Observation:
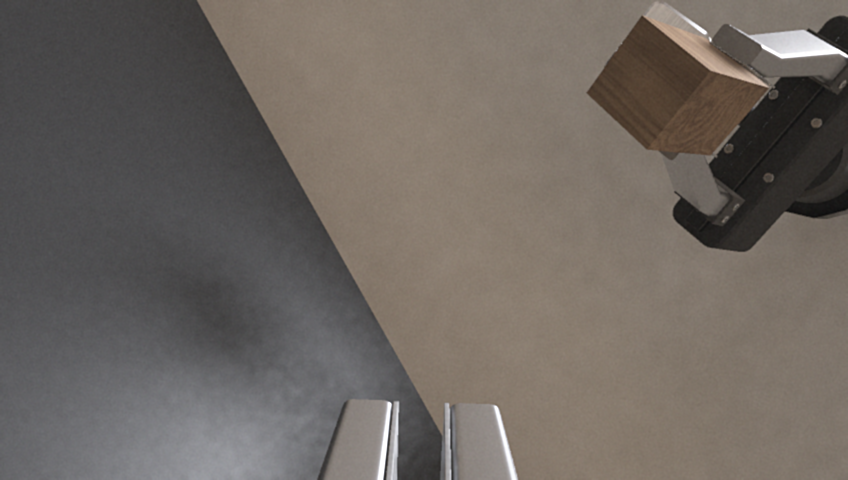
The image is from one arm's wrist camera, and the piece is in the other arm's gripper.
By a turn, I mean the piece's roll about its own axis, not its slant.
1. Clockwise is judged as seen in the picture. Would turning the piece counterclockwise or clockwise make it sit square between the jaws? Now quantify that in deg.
Counterclockwise, 4°
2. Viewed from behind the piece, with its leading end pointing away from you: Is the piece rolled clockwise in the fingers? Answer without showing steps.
No
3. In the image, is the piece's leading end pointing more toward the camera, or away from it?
Toward
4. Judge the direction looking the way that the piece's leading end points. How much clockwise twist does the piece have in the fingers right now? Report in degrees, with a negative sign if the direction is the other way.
-4
